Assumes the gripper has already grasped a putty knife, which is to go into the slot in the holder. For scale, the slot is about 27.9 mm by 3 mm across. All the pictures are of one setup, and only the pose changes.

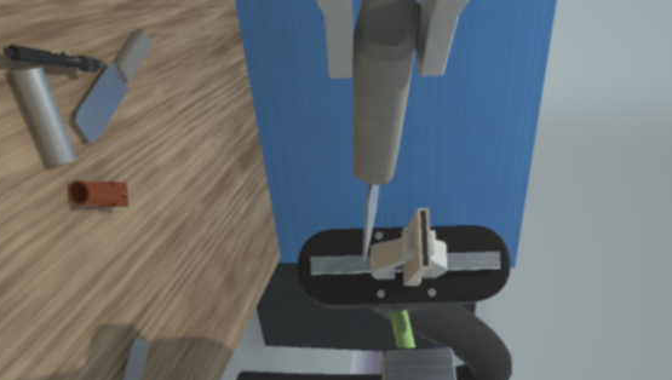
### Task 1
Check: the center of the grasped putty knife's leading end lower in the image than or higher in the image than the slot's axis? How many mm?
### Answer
lower, 4.2 mm
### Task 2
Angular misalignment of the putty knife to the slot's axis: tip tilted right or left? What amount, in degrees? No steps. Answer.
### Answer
0 degrees
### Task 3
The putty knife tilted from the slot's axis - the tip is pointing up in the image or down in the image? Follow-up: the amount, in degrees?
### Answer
down, 8 degrees
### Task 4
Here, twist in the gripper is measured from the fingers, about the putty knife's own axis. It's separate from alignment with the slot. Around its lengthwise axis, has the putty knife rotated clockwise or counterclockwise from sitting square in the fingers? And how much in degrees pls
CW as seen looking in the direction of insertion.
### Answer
clockwise, 14 degrees

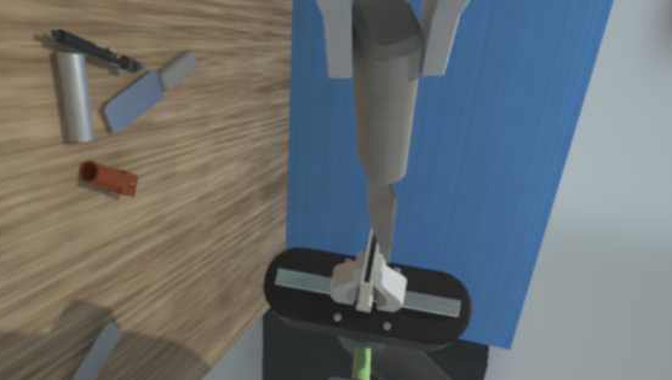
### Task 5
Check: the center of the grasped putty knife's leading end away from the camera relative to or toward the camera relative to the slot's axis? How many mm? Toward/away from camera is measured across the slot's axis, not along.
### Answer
toward, 0.1 mm
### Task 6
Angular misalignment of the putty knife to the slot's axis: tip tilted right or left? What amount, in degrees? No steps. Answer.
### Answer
right, 2 degrees
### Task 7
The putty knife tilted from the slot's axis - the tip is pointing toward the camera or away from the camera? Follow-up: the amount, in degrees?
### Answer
0 degrees
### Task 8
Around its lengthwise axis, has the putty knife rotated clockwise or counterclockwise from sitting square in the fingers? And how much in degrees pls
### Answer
counterclockwise, 17 degrees

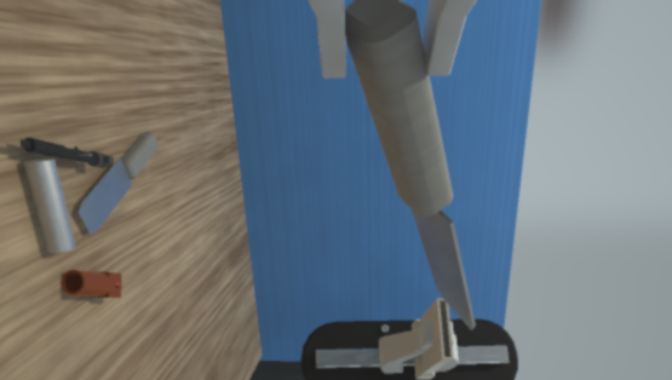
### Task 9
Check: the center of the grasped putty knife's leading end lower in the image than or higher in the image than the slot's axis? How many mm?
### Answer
lower, 0.6 mm
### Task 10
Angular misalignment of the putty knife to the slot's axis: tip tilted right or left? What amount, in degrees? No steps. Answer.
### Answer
right, 21 degrees
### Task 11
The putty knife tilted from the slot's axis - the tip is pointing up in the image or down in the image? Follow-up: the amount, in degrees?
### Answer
down, 13 degrees
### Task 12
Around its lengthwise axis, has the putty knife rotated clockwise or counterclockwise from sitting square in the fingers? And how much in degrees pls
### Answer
counterclockwise, 28 degrees

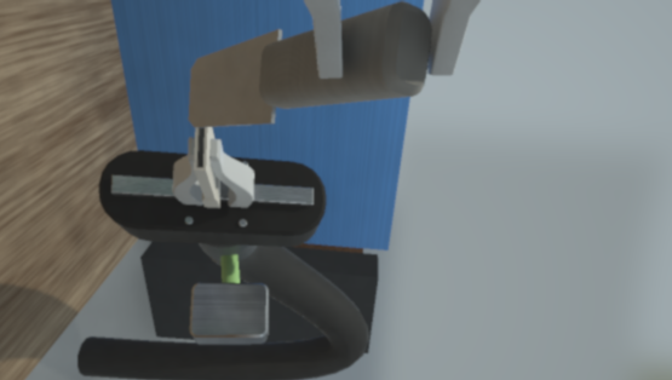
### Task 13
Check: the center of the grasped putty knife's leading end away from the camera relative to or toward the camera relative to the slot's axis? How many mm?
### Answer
away, 3.9 mm
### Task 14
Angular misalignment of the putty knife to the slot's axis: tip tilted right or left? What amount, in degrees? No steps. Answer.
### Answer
left, 20 degrees
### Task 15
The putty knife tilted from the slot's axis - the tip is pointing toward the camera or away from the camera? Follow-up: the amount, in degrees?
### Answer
away, 28 degrees
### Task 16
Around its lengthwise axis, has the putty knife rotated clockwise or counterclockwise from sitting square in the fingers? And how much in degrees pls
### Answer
clockwise, 11 degrees

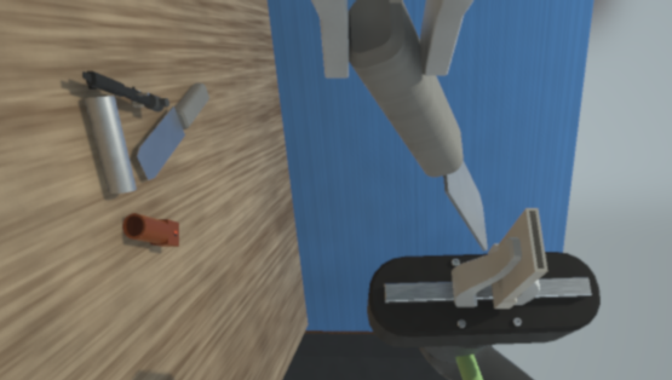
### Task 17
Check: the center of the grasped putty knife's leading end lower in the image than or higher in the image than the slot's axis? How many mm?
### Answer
higher, 4.8 mm
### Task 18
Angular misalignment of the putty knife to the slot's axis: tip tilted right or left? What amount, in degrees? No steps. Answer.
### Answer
right, 24 degrees
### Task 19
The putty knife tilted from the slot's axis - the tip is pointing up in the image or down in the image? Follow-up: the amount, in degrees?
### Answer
up, 4 degrees
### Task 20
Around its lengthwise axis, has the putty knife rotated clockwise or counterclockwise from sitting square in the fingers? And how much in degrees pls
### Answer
counterclockwise, 1 degree

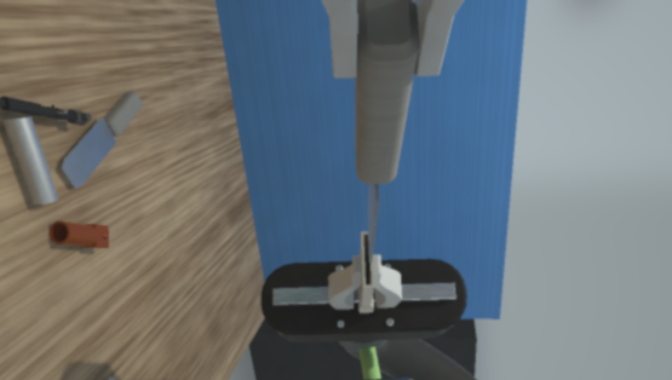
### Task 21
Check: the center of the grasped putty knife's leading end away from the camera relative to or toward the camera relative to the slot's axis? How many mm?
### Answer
0.0 mm
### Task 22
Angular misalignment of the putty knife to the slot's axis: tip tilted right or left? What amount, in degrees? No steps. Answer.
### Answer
0 degrees
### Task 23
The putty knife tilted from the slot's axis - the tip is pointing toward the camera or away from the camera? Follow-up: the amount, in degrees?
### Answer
0 degrees
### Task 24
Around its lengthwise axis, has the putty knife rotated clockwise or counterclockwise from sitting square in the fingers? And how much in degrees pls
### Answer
0 degrees
